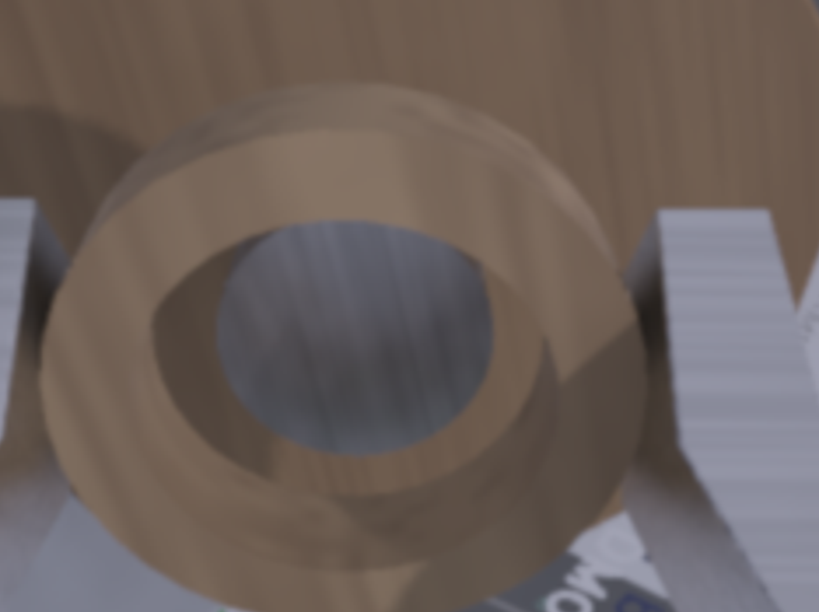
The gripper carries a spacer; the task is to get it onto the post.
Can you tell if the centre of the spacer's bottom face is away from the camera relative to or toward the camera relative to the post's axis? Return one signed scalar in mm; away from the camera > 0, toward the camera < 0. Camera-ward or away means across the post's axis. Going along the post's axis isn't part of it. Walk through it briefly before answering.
Leading end at (347, 344), post at (355, 340)
Gap along the axis ≈ 11.0 mm
Pushed straight on, it lands at (351, 282)
Its miss has a component of 57.4 px toward the camera
Scale that way ≈ 10.45 px/mm
Offset = 57.4 / 10.45 = 5.5 mm
So: -5.5
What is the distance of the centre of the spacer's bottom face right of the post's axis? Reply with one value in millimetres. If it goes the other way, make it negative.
-0.6
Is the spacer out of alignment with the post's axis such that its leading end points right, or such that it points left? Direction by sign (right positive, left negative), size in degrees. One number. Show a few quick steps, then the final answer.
Leading end at (347, 344)
10 mm back along its center line: (344, 423)
If it were straight, that would be at (343, 415)
The difference has a component of 1.2 px right
At about 14.81 px/mm, that's 1.2 / 14.81 = 0.1 mm
Its tail end leans asin(0.1 / 10) = 1° that way, so its leading end points left
So: -1
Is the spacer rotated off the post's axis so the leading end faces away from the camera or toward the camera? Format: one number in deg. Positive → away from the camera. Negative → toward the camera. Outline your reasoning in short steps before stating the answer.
If it were straight, the spacer would be seen about 28° from end-on
It's seen about 32° from end-on
Its tail end leans 32 - 28 = 4° away from the camera, so its leading end points toward the camera
So: -4
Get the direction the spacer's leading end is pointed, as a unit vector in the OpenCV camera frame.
[0.00, -0.52, 0.86]
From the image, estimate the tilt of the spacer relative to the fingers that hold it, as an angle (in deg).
37°
